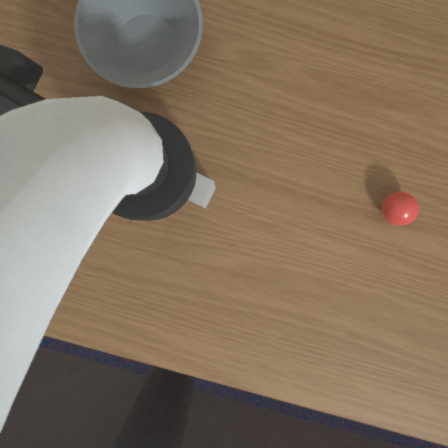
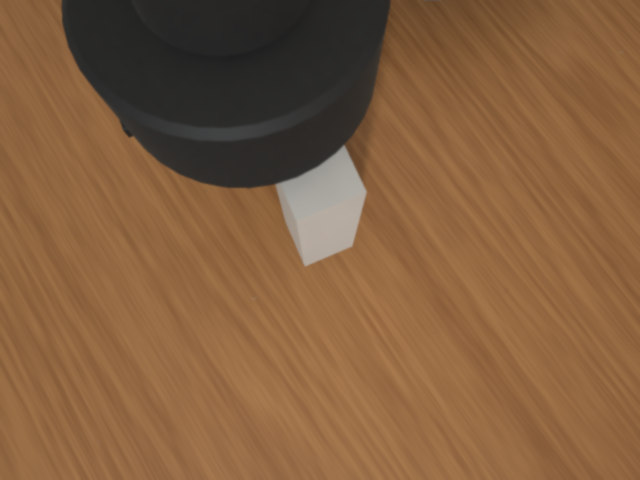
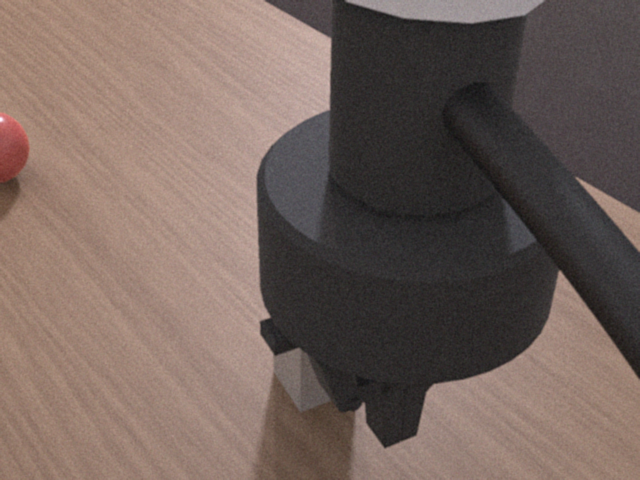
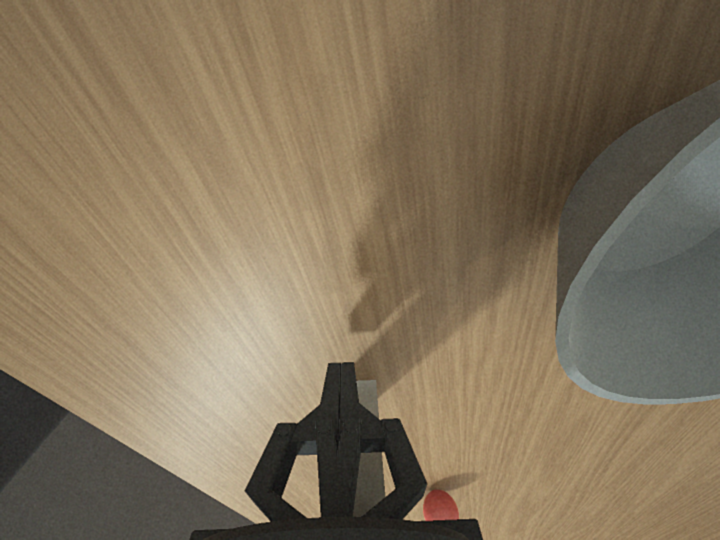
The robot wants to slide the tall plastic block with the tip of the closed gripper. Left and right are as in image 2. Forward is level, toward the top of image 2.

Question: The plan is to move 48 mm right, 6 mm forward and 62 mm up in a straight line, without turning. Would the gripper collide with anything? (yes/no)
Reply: no
